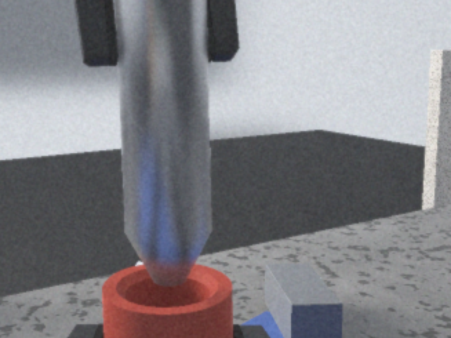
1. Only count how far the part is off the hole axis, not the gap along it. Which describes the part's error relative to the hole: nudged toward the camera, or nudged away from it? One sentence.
It's nudged toward the camera.

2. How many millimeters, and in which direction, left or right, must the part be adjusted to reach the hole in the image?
0.8 mm, left

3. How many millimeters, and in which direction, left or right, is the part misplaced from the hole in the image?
0.8 mm, right

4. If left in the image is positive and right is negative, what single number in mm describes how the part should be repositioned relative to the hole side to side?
+0.8 mm
